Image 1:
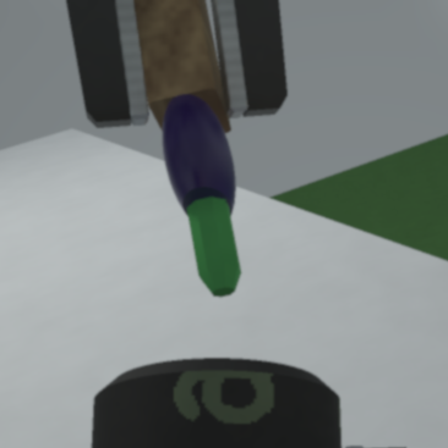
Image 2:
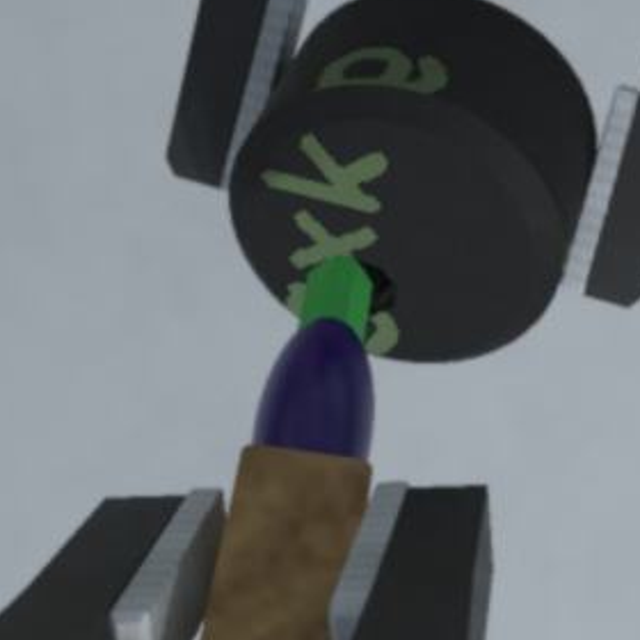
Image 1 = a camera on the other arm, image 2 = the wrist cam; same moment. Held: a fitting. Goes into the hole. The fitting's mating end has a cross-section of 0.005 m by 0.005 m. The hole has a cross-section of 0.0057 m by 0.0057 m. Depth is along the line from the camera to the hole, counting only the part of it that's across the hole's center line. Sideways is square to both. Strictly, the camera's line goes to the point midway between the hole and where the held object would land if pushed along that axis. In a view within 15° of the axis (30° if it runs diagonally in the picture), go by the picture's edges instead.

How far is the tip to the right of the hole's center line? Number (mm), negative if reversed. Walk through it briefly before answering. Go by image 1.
Tip at (223, 292), hole at (240, 398)
Gap along the axis ≈ 10.6 mm
Pushed straight in, it lands at (223, 375)
Its miss has a component of 18.0 px to the left
Scale that way ≈ 8.09 px/mm
Offset = 18.0 / 8.09 = 2.2 mm
Answer: -2.2
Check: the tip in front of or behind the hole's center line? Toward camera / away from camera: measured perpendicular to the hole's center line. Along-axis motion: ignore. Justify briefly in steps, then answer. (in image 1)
Image 1: tip at (223, 292), hole at (240, 398)
Image 2: tip at (342, 268), hole at (363, 289)
Let g be the gap along the axis, d the offset away from image 1's camera, and s the offset to the right in image 1
s ≈ -2.2 mm
In image 1 it looks 13.0 mm out along the axis: 0.97 g - 0.25 d = 13.0
In image 2 it looks -0.8 mm out along the axis: 0.67 g + 0.68 d + 0.29 s = -0.8
Solving: g = 10.6 mm, d = -10.7 mm
Answer: in front
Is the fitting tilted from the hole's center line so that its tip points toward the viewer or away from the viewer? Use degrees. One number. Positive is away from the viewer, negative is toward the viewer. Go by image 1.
-2
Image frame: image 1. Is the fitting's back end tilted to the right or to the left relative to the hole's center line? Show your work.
Tip at (223, 292)
30 mm back along its center line: (185, 86)
If it were straight, that would be at (224, 80)
The difference has a component of 39.4 px to the left
At about 7.69 px/mm, that's 39.4 / 7.69 = 5.1 mm
Its back end leans asin(5.1 / 30) = 10° that way, so its tip points to the right
Answer: left
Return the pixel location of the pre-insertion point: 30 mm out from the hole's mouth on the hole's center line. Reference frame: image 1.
(240, 191)
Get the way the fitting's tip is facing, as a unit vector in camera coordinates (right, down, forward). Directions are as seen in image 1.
[0.21, 0.93, -0.29]
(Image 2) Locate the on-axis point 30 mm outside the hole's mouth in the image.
(252, 534)
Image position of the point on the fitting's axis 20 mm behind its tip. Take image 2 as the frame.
(310, 450)
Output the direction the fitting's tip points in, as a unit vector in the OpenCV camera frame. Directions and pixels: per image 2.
[-0.01, -0.66, 0.75]
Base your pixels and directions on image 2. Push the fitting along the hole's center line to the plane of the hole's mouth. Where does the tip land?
(378, 192)
